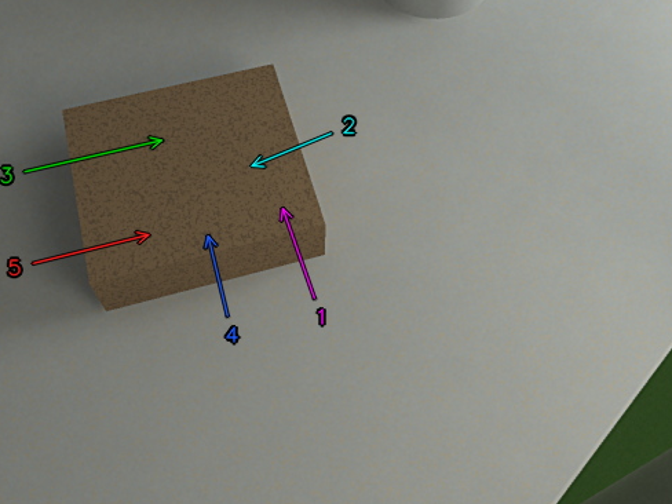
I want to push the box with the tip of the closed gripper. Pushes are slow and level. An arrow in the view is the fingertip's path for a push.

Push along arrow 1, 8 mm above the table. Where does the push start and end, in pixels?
From (314, 298) to (282, 208)

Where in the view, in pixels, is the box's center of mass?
(193, 182)

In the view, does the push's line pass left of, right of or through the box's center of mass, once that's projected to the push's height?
Right of it

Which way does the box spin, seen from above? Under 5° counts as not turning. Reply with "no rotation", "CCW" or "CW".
CCW
